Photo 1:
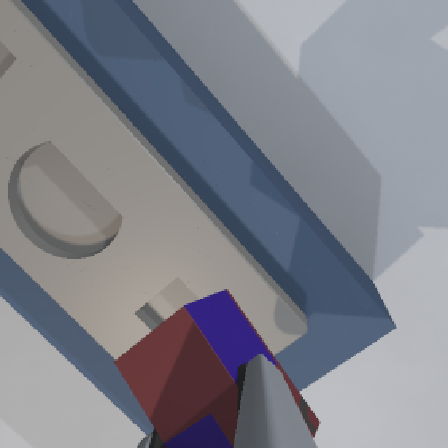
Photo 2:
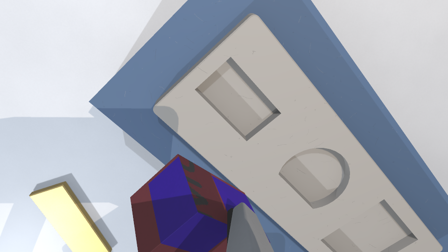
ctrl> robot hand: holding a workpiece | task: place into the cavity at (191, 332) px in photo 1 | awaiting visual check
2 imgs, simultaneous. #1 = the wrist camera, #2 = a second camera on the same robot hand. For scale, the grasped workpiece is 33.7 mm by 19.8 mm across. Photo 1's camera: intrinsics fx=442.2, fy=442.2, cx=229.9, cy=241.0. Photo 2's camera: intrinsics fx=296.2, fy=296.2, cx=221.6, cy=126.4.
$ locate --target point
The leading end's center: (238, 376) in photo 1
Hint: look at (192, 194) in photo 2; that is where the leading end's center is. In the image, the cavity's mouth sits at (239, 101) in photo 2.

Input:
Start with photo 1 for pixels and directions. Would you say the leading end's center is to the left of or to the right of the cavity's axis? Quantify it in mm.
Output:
right, 15.1 mm

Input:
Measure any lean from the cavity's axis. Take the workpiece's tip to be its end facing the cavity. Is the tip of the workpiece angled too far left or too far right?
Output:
Too far right

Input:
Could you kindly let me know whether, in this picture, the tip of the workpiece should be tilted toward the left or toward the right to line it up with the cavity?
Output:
The tip should be tilted toward the left.

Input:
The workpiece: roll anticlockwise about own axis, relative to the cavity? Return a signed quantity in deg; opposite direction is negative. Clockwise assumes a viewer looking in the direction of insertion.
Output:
0

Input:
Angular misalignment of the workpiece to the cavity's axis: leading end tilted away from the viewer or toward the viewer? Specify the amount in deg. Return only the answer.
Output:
away, 9°

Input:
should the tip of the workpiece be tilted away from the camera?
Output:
no

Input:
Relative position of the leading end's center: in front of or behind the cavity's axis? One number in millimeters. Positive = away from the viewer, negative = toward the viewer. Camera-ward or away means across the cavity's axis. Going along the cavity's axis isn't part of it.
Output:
-19.2

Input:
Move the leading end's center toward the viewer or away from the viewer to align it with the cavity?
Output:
away

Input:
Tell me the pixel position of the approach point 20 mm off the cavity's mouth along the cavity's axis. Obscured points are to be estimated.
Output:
(178, 367)

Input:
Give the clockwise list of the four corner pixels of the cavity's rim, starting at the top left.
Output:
(134, 313), (177, 276), (249, 351), (204, 383)

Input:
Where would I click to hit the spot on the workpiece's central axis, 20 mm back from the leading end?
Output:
(197, 413)

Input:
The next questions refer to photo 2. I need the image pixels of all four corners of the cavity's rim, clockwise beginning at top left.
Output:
(194, 89), (230, 56), (281, 113), (246, 141)

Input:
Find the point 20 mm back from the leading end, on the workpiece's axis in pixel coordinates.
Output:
(212, 250)

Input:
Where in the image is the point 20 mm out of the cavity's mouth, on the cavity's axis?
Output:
(244, 120)

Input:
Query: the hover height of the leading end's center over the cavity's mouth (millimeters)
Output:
44.0 mm

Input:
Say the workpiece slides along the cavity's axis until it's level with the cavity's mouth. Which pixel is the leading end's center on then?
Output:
(196, 133)

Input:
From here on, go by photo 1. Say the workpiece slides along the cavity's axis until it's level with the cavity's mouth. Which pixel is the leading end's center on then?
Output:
(250, 293)

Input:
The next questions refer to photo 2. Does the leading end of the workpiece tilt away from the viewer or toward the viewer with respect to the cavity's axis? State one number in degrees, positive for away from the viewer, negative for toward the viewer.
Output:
-15

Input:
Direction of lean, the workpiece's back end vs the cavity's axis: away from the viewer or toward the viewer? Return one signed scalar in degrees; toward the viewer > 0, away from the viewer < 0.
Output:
-15
